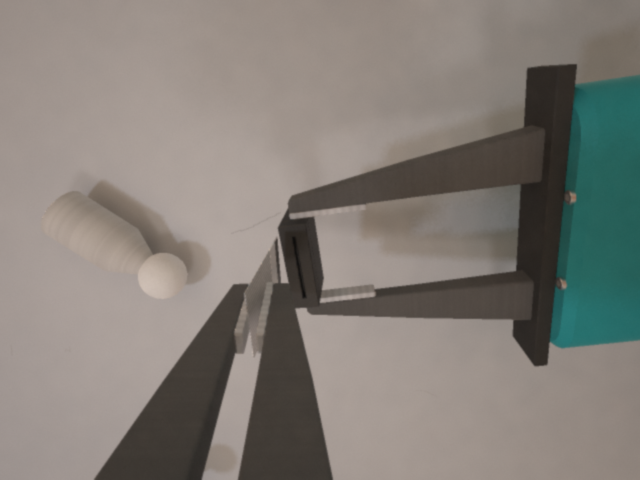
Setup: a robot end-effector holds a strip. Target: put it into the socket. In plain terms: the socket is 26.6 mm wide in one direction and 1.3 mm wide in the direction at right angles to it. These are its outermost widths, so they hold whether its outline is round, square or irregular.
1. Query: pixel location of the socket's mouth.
(299, 268)
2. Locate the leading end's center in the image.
(279, 266)
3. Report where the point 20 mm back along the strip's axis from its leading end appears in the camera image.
(263, 298)
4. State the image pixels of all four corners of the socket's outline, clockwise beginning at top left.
(291, 237), (295, 237), (306, 297), (303, 298)
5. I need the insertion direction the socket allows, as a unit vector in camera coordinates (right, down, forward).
[0.09, -0.39, 0.92]
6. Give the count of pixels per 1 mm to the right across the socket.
2.6
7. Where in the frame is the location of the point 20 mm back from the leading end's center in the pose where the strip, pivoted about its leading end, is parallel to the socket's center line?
(268, 293)
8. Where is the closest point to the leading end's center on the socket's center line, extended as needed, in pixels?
(298, 272)
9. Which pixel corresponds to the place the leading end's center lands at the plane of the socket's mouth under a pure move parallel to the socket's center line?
(280, 263)
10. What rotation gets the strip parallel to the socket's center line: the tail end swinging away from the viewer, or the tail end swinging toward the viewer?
toward
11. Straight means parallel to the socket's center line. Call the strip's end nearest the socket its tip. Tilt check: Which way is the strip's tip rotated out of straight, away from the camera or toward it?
The tip is rotated 7° toward the camera.
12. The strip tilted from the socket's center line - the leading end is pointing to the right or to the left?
right
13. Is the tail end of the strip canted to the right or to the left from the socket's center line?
left
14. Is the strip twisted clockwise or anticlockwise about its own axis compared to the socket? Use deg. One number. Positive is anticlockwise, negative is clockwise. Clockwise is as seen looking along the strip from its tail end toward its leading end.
-8
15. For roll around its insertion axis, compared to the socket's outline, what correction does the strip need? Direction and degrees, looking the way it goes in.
Counterclockwise 8°
